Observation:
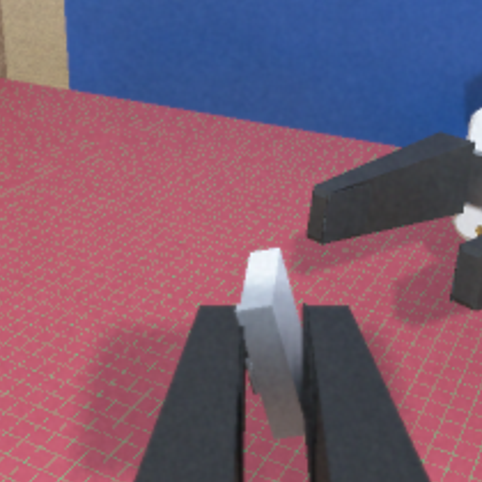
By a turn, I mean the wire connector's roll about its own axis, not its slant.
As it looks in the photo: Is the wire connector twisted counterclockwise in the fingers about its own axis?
yes
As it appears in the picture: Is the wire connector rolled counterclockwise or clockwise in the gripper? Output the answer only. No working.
counterclockwise
